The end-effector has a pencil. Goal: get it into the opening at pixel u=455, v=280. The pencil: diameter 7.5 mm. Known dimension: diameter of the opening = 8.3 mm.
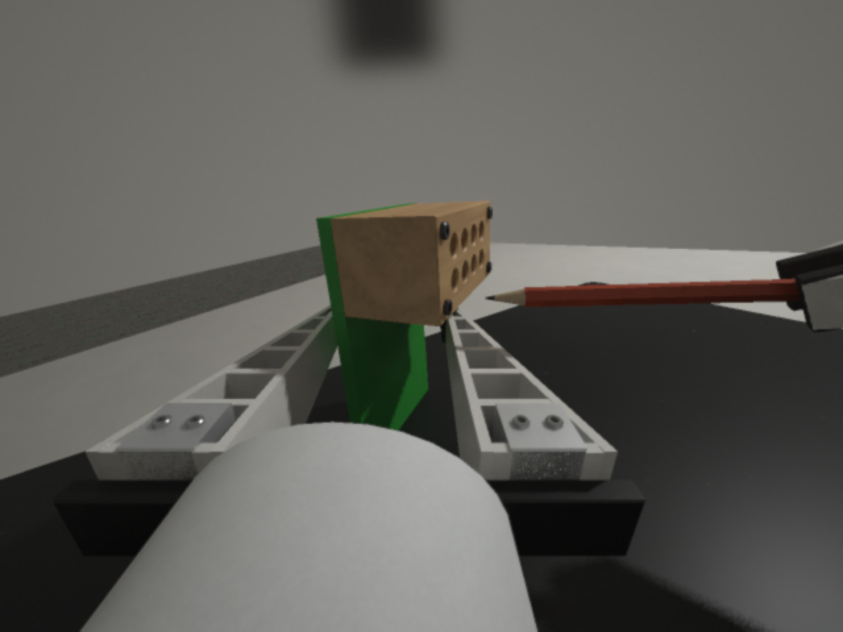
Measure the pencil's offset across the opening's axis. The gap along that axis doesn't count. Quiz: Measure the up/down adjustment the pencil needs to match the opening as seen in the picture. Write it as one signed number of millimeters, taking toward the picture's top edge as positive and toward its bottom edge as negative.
+6.1 mm
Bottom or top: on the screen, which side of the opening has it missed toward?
bottom
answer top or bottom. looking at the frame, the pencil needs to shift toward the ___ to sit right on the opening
top
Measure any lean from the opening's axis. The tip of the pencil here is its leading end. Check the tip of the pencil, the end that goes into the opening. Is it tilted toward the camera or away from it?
Toward the camera
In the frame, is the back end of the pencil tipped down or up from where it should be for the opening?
up
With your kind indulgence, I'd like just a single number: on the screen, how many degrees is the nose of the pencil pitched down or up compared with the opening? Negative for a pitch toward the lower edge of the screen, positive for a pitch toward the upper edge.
-5.4°
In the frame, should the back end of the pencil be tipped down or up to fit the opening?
down
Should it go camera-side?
Yes.
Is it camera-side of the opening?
No.
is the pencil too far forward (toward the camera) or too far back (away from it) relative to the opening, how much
too far back, 2.7 mm
